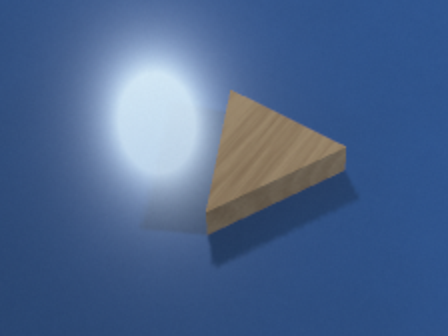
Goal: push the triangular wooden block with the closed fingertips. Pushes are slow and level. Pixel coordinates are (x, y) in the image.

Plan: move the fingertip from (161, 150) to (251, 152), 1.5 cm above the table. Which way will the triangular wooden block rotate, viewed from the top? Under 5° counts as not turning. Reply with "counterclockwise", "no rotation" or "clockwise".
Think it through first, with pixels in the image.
In the image, it goes mostly right.
The center of mass is at (261, 159). Projected to the push's height, it's at (261, 153).
The push's line passes through the center of mass.
Pushing right, through the center of mass, slides it with almost no turn.
Answer: no rotation
